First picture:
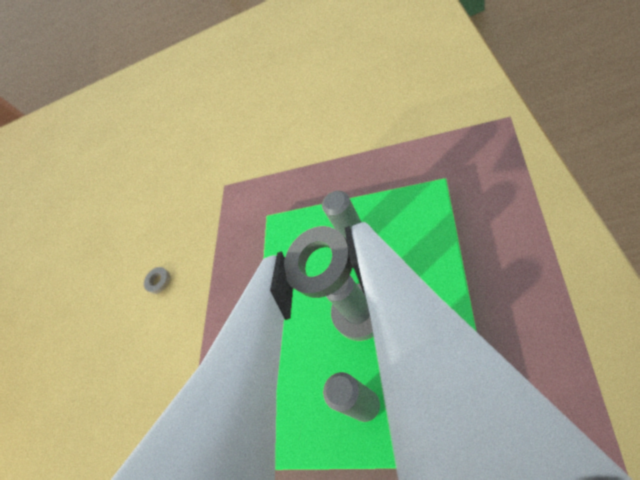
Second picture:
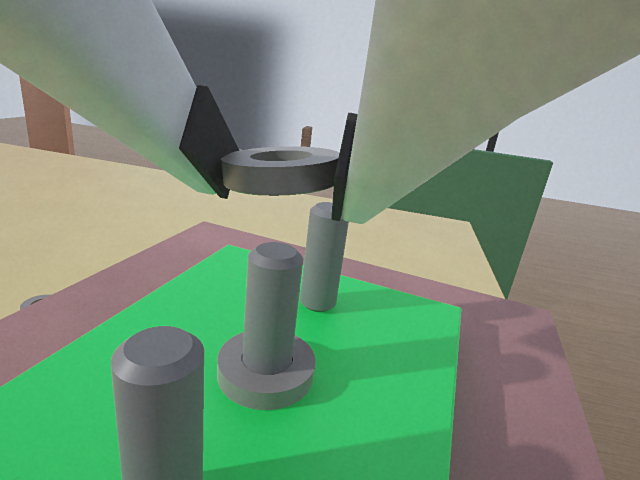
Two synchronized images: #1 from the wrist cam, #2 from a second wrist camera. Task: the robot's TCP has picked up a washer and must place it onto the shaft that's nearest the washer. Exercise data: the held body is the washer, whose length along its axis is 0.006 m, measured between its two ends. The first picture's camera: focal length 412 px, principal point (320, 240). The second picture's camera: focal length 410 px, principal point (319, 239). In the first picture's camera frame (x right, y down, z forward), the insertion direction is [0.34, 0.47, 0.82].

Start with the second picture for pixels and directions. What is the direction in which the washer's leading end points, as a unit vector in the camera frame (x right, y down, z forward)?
[0.02, 0.93, 0.36]
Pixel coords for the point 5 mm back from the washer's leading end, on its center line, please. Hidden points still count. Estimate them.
(281, 158)
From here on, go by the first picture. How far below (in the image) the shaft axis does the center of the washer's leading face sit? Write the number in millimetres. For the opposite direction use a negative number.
-0.7
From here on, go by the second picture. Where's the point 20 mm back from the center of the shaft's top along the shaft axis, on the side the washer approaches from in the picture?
(283, 168)
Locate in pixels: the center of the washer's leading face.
(282, 180)
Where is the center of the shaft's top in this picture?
(276, 250)
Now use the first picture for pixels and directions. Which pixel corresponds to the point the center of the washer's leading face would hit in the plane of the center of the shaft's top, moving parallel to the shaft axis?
(335, 282)
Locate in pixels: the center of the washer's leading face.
(321, 264)
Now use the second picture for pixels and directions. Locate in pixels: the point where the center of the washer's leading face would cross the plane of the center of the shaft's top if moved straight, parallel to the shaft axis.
(277, 249)
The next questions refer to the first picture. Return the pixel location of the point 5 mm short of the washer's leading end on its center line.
(315, 259)
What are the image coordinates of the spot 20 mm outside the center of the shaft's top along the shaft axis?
(319, 262)
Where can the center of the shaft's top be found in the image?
(336, 283)
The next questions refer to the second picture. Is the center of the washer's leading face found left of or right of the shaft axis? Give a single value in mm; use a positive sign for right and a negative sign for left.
0.1
